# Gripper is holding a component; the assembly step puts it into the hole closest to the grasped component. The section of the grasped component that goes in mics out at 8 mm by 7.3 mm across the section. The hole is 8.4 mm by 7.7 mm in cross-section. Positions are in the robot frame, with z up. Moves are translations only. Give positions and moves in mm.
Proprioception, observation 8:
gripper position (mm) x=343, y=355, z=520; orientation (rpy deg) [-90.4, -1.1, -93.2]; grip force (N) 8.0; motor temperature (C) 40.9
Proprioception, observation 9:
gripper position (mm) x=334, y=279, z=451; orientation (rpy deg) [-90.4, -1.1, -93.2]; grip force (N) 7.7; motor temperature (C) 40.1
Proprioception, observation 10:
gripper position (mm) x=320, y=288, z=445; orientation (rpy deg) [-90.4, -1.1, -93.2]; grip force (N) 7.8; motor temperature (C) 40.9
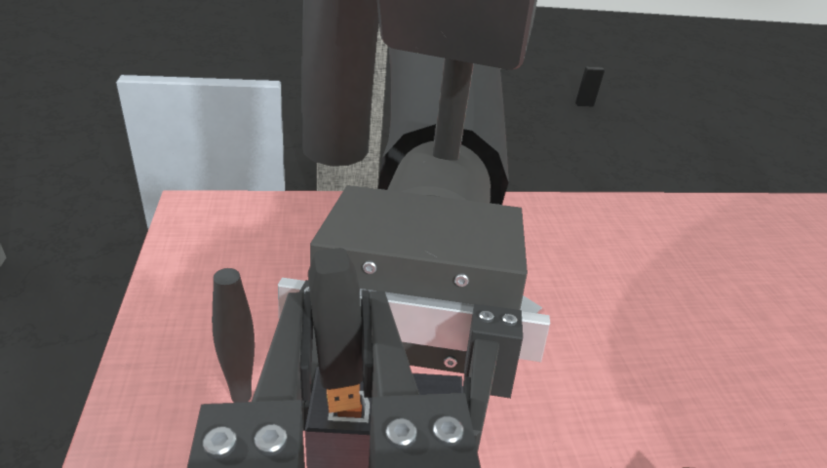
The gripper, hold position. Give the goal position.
x=320, y=288, z=445
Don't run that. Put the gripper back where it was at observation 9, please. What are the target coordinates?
x=334, y=279, z=451
